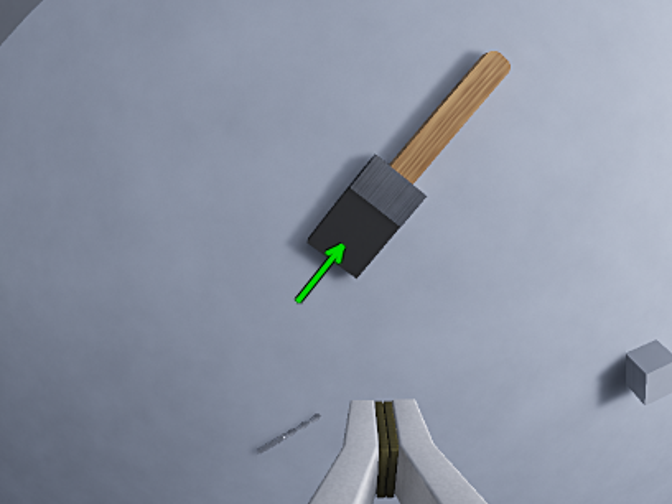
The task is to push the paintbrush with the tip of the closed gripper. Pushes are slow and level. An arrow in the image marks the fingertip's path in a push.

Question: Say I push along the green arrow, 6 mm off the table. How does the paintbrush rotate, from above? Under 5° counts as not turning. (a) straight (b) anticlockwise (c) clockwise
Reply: a
